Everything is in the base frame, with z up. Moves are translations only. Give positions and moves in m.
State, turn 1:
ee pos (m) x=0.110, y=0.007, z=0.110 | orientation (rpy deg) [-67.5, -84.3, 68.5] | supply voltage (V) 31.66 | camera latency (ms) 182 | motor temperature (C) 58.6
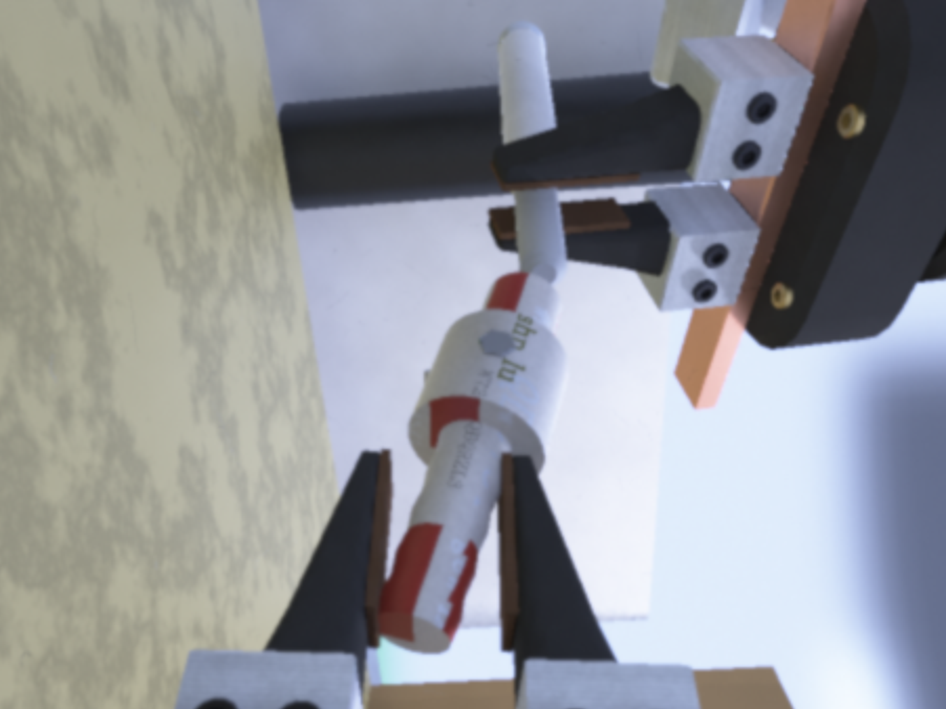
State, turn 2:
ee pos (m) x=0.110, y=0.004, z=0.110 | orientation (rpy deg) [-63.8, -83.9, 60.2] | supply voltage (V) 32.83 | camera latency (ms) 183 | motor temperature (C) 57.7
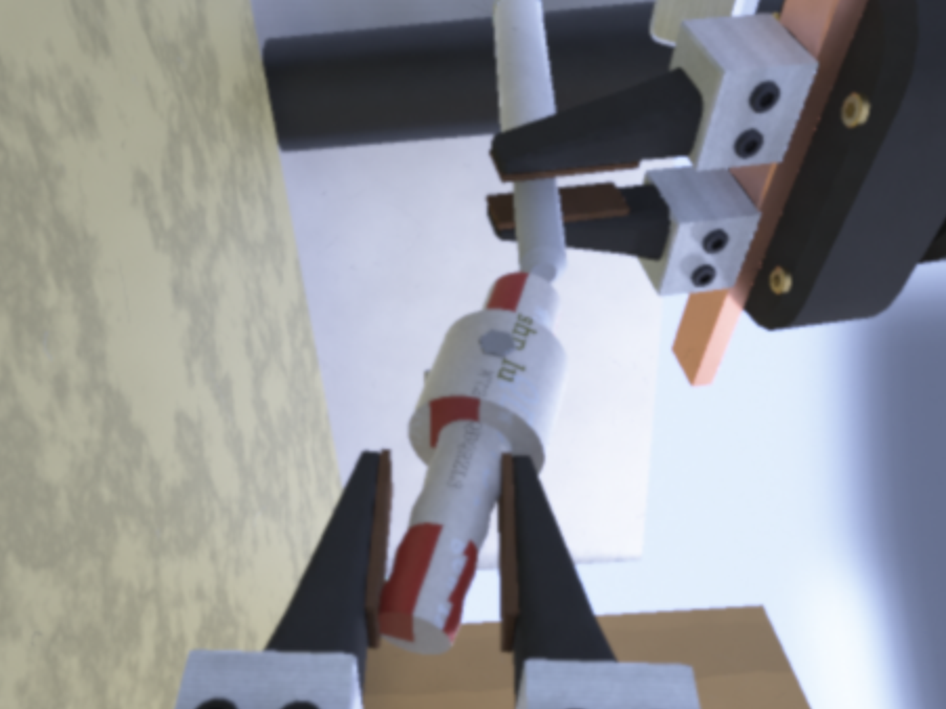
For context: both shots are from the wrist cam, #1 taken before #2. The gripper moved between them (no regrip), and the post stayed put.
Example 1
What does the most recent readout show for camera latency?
183 ms
